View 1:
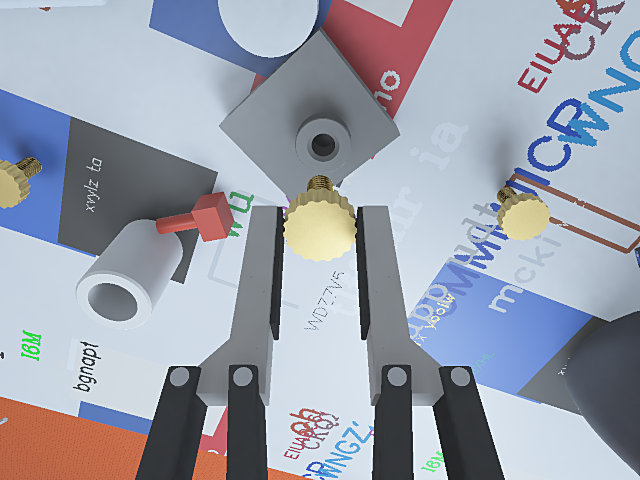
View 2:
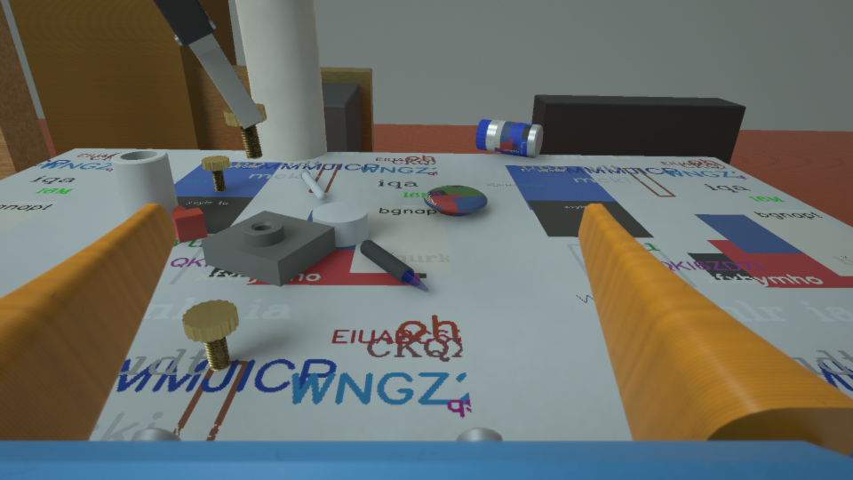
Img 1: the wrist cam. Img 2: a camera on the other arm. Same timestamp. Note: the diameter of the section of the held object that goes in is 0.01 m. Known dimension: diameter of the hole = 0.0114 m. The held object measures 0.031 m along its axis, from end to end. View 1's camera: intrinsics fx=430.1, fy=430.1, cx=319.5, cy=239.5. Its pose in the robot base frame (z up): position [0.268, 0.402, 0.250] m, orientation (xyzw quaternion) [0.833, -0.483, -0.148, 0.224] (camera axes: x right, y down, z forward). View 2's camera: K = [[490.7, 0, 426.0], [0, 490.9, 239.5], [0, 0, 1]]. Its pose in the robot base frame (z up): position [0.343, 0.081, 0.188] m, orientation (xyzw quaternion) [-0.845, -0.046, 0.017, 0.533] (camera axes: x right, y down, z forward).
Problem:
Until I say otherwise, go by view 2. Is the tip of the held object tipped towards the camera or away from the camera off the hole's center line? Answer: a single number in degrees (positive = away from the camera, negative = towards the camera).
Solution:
2

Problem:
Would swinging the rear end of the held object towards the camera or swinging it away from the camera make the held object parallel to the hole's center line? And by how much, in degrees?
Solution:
Away, 2°

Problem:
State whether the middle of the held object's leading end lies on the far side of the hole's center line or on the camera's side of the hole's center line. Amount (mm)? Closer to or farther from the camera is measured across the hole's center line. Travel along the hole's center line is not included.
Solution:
0.0 mm

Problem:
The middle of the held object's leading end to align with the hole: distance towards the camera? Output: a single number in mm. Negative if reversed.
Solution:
0.0

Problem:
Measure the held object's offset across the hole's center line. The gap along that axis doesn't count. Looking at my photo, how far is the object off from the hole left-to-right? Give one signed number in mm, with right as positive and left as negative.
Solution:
+0.8 mm

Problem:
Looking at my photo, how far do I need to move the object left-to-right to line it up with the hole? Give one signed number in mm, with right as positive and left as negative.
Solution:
-0.8 mm

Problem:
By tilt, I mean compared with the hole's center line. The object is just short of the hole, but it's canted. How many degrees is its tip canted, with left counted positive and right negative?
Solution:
-5°

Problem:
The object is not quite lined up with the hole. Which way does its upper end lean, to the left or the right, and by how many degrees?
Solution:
To the left, 5°
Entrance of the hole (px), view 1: (323, 146)
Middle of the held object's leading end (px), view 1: (320, 185)
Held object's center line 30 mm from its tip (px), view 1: (320, 231)
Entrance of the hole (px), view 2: (262, 226)
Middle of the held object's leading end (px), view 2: (254, 156)
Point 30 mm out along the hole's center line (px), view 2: (257, 183)
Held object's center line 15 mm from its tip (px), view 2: (249, 133)
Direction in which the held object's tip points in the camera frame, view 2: [0.05, 0.87, 0.49]
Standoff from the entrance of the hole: 47.8 mm
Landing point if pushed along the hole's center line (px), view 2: (264, 225)
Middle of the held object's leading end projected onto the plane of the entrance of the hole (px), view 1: (323, 144)

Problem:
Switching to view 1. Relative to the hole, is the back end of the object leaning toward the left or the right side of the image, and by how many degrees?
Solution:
Toward the right side, 2 degrees
